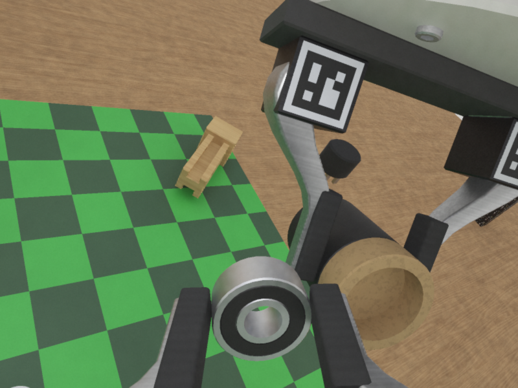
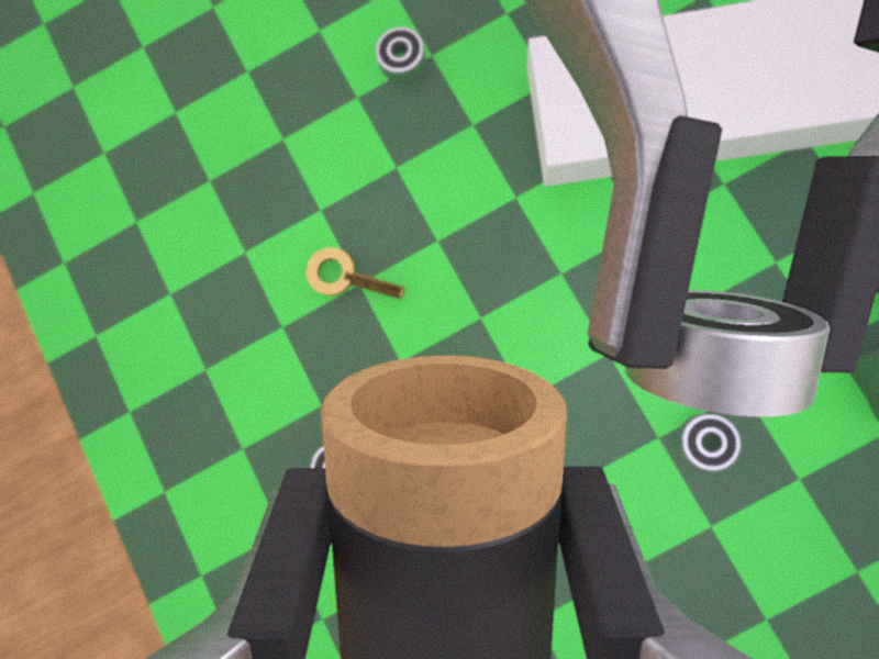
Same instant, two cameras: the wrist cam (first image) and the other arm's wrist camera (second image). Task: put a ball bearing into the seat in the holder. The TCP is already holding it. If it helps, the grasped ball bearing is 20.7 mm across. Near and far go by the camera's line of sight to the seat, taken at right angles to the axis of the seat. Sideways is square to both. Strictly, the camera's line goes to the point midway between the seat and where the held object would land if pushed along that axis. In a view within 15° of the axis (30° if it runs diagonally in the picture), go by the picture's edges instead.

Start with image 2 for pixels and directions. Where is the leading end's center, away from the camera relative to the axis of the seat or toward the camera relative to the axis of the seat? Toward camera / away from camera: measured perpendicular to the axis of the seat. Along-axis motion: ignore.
away
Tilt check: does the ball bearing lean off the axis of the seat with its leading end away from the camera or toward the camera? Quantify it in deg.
toward, 2 degrees
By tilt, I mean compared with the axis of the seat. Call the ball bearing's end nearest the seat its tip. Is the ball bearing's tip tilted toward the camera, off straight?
Yes.
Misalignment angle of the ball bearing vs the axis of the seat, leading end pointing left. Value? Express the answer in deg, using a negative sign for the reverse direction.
1
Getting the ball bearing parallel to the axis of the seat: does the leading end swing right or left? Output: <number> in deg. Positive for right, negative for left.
1
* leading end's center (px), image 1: (257, 296)
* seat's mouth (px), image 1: (383, 305)
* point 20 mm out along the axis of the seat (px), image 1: (433, 367)
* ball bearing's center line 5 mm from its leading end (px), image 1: (260, 311)
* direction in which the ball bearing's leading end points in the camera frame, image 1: [-0.14, -0.35, 0.93]
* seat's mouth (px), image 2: (443, 398)
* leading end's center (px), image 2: (714, 379)
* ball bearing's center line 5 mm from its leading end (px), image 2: (721, 339)
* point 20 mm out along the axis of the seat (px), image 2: (442, 224)
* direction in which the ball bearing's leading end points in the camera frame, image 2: [-0.02, 0.96, 0.29]
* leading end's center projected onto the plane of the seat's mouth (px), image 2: (713, 385)
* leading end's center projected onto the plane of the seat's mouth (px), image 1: (257, 294)
